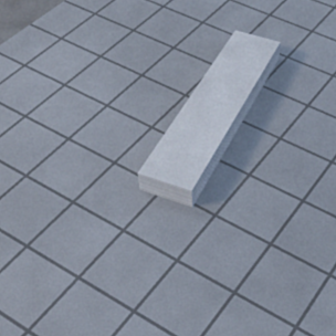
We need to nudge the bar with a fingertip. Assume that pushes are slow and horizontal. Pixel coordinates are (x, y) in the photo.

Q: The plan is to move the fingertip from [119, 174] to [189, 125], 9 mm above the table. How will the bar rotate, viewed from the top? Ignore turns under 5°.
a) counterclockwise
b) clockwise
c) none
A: a
